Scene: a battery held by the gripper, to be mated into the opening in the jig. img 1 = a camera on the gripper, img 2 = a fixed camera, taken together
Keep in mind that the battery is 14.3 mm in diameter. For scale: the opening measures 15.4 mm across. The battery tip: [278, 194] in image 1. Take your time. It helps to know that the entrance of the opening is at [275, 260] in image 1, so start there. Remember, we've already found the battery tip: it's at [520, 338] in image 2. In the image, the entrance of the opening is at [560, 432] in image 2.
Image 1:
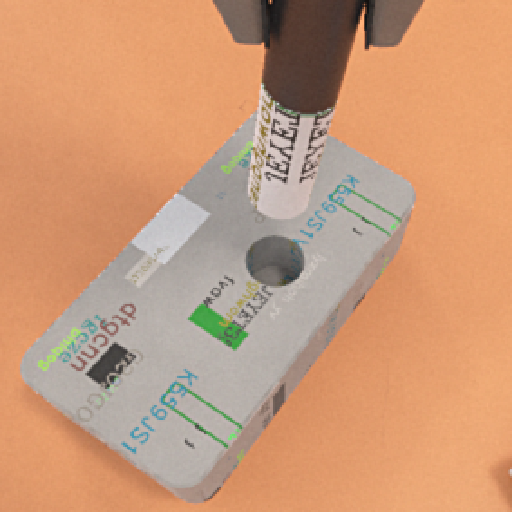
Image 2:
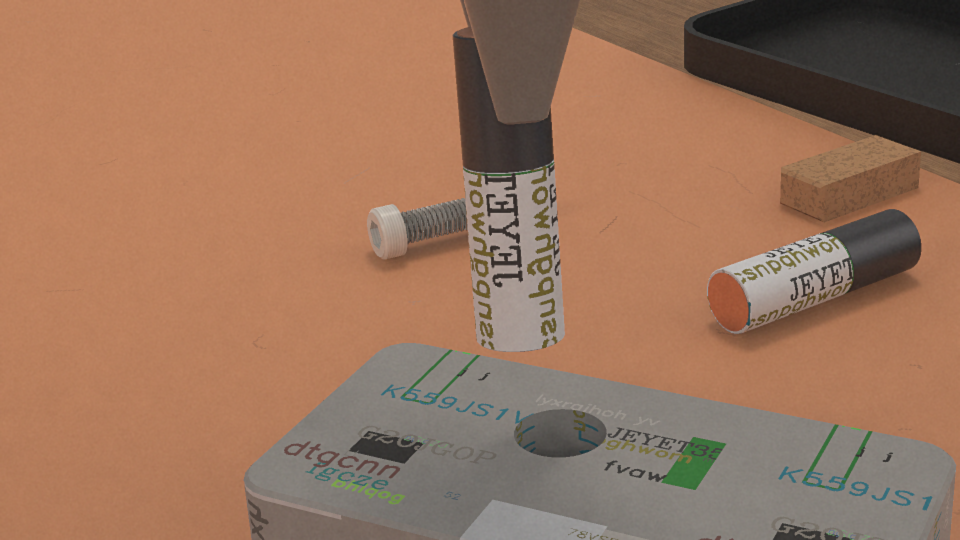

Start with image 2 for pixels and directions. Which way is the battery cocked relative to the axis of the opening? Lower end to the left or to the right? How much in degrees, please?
1° right
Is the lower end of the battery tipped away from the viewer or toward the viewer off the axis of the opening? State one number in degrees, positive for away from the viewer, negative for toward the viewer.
-8
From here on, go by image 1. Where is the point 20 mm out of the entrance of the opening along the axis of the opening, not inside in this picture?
[274, 209]
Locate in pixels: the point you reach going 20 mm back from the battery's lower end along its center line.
[292, 124]
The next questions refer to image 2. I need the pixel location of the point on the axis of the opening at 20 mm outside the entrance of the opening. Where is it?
[556, 325]
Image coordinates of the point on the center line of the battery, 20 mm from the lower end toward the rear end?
[512, 218]
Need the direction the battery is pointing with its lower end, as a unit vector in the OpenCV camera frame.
[0.07, 0.95, 0.30]
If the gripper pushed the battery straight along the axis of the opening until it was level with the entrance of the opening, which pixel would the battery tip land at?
[525, 434]
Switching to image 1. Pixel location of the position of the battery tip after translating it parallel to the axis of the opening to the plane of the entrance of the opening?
[279, 241]
